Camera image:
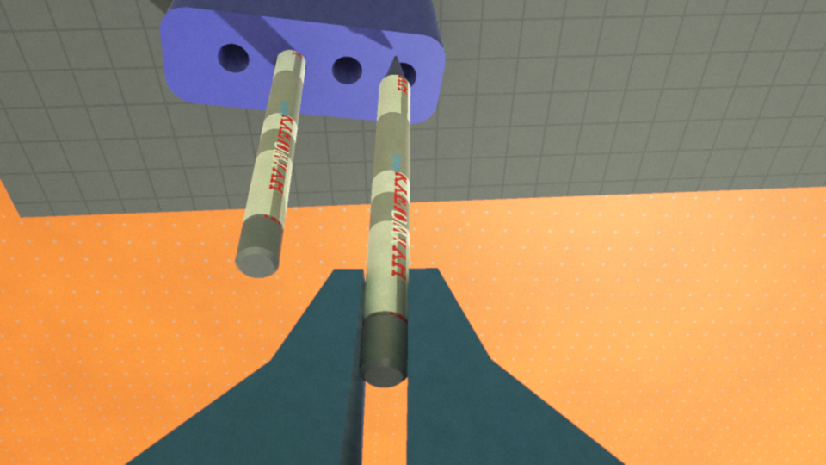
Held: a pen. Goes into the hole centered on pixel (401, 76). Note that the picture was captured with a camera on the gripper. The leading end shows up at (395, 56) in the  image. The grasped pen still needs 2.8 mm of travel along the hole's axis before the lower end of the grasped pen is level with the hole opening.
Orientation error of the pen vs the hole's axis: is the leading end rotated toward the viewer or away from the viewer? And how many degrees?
3° toward
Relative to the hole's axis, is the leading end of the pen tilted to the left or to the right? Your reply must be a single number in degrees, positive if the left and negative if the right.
-4
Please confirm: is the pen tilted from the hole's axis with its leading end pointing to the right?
yes
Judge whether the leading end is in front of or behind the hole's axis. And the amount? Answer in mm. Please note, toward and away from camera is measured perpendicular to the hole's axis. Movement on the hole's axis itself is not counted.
8 mm in front
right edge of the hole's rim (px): (416, 74)
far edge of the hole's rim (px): (403, 89)
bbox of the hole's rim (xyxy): [386, 62, 416, 89]
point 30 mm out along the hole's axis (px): (407, 127)
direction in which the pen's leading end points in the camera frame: [0.00, -0.69, 0.72]
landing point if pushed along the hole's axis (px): (395, 52)
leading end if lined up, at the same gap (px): (402, 80)
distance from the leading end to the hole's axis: 8 mm
